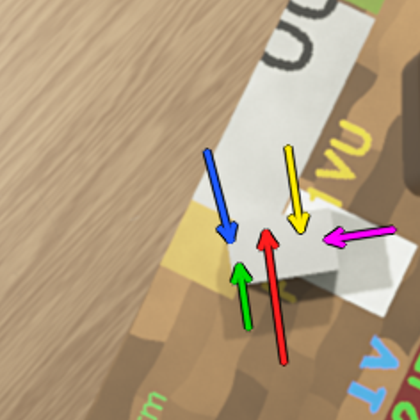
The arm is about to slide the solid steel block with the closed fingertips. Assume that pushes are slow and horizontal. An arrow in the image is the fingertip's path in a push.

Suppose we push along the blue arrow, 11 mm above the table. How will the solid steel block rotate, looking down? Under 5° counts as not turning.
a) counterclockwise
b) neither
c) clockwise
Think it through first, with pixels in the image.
The push goes from (207, 151) to (230, 240).
In the image, it goes mostly down.
The center of mass is at (282, 246).
The push's line passes left of the center of mass.
Pushing down, left of the center of mass, turns it counterclockwise.
Answer: a
